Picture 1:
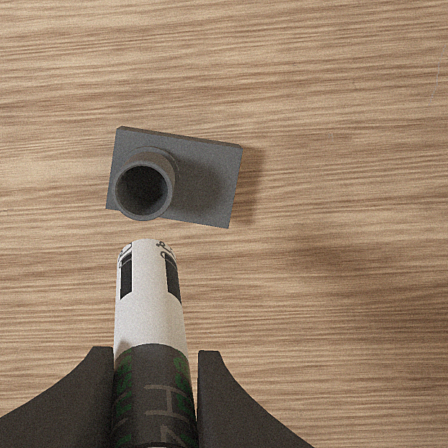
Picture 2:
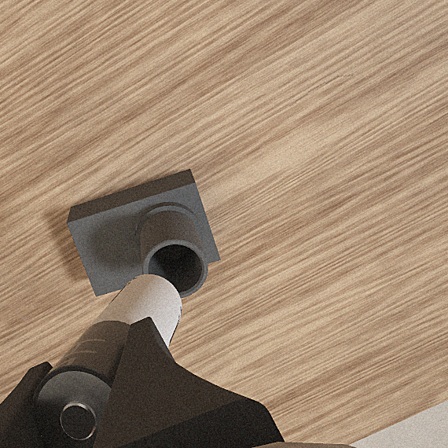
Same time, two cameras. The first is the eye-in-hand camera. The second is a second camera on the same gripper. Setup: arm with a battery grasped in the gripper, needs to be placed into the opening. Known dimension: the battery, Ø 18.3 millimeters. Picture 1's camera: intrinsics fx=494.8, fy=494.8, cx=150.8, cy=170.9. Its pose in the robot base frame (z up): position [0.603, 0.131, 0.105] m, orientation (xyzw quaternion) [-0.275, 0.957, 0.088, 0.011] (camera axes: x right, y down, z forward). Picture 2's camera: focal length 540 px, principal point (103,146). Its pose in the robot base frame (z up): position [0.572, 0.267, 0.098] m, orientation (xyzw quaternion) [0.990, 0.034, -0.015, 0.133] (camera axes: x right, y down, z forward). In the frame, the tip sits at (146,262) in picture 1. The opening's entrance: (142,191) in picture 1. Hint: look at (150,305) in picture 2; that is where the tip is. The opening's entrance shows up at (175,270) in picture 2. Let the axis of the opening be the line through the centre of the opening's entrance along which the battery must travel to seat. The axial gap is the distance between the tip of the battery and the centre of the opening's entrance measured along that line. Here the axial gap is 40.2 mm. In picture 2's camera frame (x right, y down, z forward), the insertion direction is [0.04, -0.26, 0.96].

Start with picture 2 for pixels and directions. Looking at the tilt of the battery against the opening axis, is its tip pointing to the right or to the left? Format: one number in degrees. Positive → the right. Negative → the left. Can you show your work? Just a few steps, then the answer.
Tip at (150,305)
50 mm back along its center line: (103,380)
If it were straight, that would be at (161,442)
The difference has a component of 49.6 px to the left
At about 4.99 px/mm, that's 49.6 / 4.99 = 9.9 mm
Its rear end leans asin(9.9 / 50) = 11° that way, so its tip points to the right
Final answer: +11

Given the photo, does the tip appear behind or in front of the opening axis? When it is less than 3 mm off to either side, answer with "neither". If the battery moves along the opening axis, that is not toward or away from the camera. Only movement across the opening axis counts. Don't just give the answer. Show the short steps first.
Picture 2: tip at (150,305), opening at (175,270)
Picture 1: tip at (146,262), opening at (142,191)
Let g be the gap along the axis, d the offset away from picture 2's camera, and s the offset to the right in picture 2
s ≈ -9.3 mm
In picture 2 it looks 8.7 mm out along the axis: 0.48 g + 0.88 d + 0.04 s = 8.7
In picture 1 it looks 19.5 mm out along the axis: 0.22 g - 0.97 d + 0.06 s = 19.5
Solving: g = 40.1 mm, d = -11.6 mm
Final answer: in front

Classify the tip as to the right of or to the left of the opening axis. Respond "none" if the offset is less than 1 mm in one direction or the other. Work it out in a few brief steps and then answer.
Tip at (150,305), opening at (175,270)
Gap along the axis ≈ 40.2 mm
Pushed straight in, it lands at (145,244)
Its miss has a component of 25.7 px to the left
Scale that way ≈ 2.76 px/mm
Offset = 25.7 / 2.76 = 9.3 mm
Final answer: left

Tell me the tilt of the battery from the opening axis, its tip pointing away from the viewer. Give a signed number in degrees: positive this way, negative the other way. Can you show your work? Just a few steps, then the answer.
Tip at (150,305)
50 mm back along its center line: (103,380)
If it were straight, that would be at (161,442)
The difference has a component of 56.3 px toward the viewer
At about 4.21 px/mm, that's 56.3 / 4.21 = 13.4 mm
Its rear end leans asin(13.4 / 50) = 16° that way, so its tip points away from the viewer
Final answer: +16
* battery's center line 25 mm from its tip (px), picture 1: (149,321)
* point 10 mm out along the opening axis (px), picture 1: (139,196)
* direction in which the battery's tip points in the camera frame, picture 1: [-0.03, -0.47, 0.88]
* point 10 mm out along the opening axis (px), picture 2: (177,284)
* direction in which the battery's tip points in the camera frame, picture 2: [0.27, -0.02, 0.96]
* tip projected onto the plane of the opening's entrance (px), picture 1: (154,226)

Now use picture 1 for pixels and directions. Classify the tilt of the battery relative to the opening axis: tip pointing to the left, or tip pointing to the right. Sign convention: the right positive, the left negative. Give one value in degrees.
-6

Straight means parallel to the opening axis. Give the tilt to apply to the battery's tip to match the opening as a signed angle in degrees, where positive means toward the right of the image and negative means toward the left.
+6°

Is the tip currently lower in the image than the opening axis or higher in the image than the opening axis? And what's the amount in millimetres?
lower, 14.0 mm

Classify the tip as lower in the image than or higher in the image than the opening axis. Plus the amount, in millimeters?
lower, 14.0 mm
